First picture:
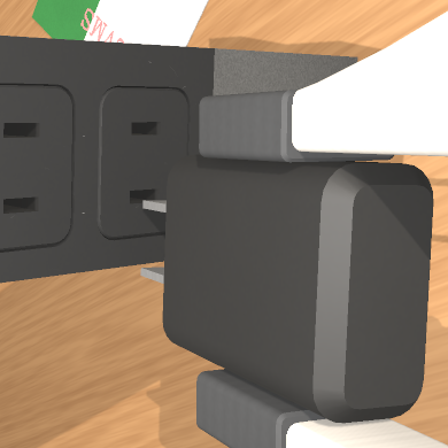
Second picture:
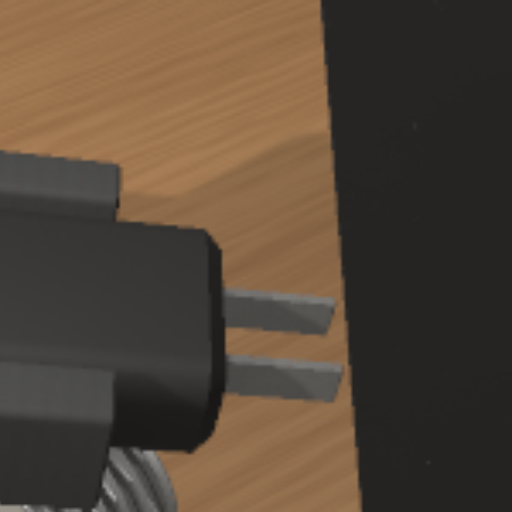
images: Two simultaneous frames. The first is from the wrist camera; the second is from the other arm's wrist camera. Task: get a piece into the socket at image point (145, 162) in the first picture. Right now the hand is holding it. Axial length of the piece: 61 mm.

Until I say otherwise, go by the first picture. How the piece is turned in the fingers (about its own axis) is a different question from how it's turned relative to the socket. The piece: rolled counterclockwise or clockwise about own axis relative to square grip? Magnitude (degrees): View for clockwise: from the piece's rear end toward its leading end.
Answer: 1.6° clockwise

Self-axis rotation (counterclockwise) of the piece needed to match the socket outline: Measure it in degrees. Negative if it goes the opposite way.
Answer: 1.6

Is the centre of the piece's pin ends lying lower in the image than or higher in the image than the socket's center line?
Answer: lower

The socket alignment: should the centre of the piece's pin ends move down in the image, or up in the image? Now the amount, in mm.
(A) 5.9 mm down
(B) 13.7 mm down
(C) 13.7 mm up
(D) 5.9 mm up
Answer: C

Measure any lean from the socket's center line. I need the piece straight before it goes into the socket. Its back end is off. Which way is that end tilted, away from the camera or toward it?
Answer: Toward the camera.

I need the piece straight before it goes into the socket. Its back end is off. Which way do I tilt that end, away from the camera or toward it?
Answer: Away from the camera.

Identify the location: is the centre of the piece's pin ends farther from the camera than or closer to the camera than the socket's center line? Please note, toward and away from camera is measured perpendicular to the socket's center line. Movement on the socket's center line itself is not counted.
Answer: farther

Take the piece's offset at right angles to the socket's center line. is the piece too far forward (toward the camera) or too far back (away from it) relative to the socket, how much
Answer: too far back, 3.9 mm

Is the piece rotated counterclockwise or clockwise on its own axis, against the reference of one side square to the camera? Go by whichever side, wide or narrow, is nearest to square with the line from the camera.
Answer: counterclockwise

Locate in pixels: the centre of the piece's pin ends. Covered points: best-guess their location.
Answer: (156, 237)

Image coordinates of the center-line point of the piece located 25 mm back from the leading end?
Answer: (227, 255)

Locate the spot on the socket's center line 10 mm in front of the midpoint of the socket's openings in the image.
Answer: (183, 166)

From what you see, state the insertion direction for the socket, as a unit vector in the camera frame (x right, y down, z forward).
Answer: [-0.56, -0.10, 0.82]

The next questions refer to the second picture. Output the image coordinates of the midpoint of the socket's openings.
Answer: (353, 415)

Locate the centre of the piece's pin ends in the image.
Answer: (335, 349)

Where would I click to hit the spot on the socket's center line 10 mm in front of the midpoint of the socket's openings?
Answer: (279, 422)

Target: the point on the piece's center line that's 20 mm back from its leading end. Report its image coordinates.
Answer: (195, 337)

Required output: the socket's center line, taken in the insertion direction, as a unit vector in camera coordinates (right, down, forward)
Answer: [1.00, -0.08, 0.05]

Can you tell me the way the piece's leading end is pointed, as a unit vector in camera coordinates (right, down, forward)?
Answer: [0.96, 0.13, 0.24]

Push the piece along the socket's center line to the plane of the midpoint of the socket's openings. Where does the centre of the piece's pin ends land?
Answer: (347, 348)

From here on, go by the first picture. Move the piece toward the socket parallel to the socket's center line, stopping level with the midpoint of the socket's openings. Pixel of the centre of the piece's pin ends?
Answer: (149, 236)

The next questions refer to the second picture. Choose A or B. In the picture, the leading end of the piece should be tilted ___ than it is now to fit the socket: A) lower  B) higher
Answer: B

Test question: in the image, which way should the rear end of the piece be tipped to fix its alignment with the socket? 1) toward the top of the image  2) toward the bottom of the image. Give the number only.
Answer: 2
